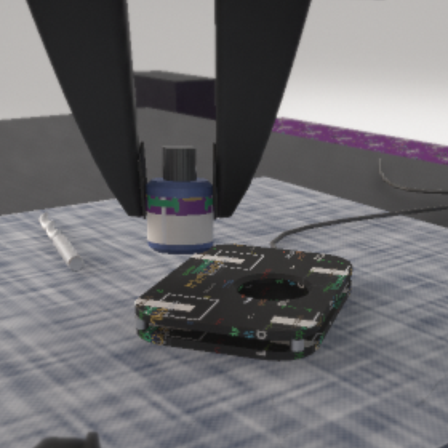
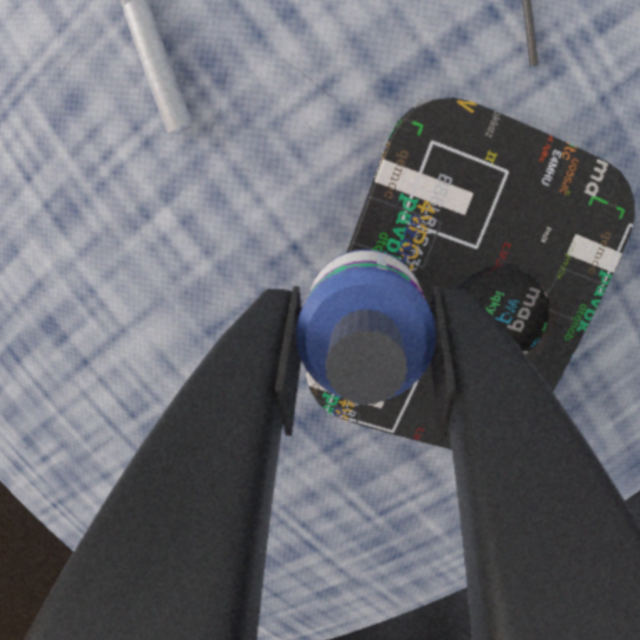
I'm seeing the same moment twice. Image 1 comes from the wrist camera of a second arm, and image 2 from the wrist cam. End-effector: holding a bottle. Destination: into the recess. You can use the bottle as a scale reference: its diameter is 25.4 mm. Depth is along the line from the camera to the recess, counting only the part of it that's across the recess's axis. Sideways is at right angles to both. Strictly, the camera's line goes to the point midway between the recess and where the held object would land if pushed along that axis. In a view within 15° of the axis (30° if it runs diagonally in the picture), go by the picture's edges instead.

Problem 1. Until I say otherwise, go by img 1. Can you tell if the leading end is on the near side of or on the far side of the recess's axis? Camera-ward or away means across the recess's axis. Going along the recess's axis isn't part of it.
Far side
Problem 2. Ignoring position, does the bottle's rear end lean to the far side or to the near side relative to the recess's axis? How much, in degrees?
Far side, 7°
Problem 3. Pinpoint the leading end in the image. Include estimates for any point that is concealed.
(181, 249)
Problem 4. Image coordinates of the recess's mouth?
(273, 286)
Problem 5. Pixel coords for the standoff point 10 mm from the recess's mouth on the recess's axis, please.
(273, 261)
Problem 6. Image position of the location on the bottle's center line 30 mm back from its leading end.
(179, 170)
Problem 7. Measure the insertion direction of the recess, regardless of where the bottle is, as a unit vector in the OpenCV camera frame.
[-0.03, 0.91, 0.41]
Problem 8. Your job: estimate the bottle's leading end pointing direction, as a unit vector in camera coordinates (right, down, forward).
[-0.03, 0.95, 0.31]
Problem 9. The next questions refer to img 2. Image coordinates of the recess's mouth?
(502, 320)
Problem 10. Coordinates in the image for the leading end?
(365, 303)
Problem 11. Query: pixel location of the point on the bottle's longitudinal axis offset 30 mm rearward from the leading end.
(366, 349)
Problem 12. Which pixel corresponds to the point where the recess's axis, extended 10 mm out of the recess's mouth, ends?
(512, 337)
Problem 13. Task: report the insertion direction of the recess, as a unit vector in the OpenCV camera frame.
[0.01, -0.24, 0.97]
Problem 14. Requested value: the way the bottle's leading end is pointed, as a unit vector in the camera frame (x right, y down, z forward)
[0.00, -0.12, 0.99]
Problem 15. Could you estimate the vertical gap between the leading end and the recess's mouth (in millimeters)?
12 mm
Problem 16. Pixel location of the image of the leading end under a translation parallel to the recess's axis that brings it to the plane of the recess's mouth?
(365, 286)
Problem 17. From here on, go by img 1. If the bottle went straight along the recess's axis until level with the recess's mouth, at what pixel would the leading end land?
(181, 277)
